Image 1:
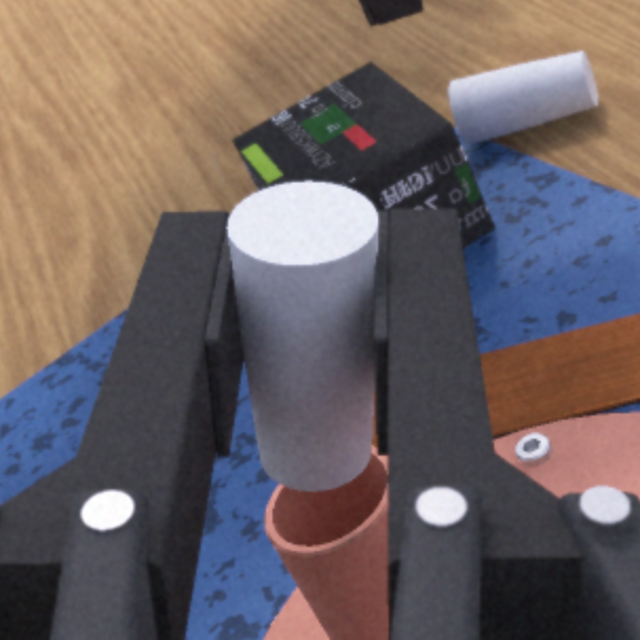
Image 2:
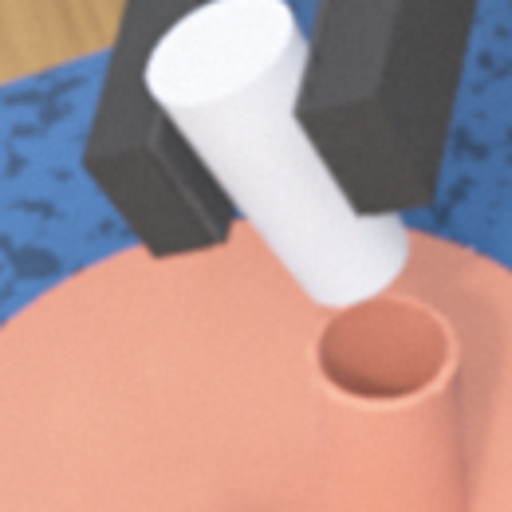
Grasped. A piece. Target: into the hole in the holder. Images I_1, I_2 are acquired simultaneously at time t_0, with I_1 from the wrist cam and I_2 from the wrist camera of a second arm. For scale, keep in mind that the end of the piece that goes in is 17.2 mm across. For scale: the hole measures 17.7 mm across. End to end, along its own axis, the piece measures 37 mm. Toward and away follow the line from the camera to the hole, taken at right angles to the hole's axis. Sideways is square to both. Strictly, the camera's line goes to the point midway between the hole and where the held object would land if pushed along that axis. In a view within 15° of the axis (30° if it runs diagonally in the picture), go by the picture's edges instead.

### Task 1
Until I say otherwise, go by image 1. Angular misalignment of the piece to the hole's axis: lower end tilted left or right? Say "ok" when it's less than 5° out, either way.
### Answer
left
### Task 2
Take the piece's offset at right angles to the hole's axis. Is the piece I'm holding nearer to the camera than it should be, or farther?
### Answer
It's nearer than it should be.
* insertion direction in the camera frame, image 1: [0.36, 0.81, 0.46]
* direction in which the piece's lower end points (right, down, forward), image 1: [0.01, 0.87, 0.50]
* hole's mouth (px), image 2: [383, 348]
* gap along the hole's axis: 12.3 mm
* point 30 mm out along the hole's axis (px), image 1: [241, 340]
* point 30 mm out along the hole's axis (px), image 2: [365, 190]
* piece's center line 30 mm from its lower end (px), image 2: [247, 92]
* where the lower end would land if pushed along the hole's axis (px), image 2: [363, 322]
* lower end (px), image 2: [355, 260]
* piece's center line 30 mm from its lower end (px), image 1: [305, 268]
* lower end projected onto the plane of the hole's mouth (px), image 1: [350, 512]
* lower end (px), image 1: [315, 450]
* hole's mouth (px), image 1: [329, 495]
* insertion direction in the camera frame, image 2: [-0.05, 0.58, 0.82]
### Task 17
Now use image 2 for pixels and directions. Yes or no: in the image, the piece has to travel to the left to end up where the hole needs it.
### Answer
No
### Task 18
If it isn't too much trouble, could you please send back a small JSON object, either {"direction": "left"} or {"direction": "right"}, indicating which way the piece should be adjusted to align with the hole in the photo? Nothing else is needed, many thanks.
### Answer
{"direction": "right"}
